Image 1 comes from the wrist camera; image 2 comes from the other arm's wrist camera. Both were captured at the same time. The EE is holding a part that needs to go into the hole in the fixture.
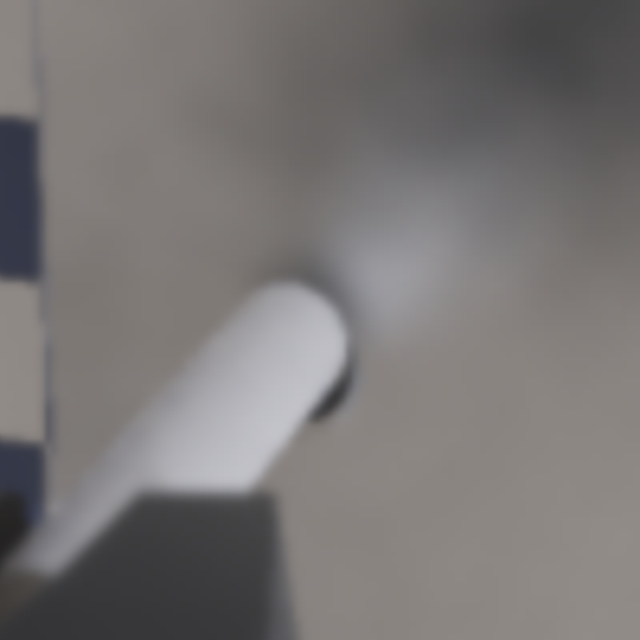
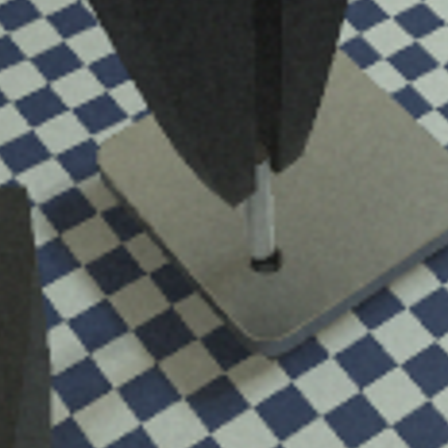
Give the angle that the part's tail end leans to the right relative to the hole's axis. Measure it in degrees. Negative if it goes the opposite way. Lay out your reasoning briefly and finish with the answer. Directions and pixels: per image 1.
Leading end at (289, 340)
10 mm back along its center line: (219, 422)
If it were straight, that would be at (219, 422)
The difference has a component of 0.0 px to the right
At about 20.24 px/mm, that's 0.0 / 20.24 = 0.0 mm
Its tail end leans asin(0.0 / 10) = 0° that way
Answer: 0
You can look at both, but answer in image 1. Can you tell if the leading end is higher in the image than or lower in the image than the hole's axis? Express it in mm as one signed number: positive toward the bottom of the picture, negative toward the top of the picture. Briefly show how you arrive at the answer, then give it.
Leading end at (289, 340), hole at (290, 373)
Gap along the axis ≈ 1.4 mm
Pushed straight in, it lands at (298, 329)
Its miss has a component of 43.3 px toward the top of the picture
Scale that way ≈ 19.02 px/mm
Offset = 43.3 / 19.02 = 2.3 mm
Answer: -2.3
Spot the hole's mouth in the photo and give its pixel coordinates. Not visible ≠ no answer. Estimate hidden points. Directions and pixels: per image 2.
(265, 259)
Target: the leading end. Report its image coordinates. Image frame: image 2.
(260, 246)
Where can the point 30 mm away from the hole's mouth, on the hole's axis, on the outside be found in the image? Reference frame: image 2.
(258, 168)
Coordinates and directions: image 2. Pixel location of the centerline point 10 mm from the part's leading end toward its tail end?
(257, 218)
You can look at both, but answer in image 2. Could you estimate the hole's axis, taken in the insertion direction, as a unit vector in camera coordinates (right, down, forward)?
[-0.04, 0.53, 0.85]
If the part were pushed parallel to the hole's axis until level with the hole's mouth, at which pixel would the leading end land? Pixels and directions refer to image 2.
(260, 250)
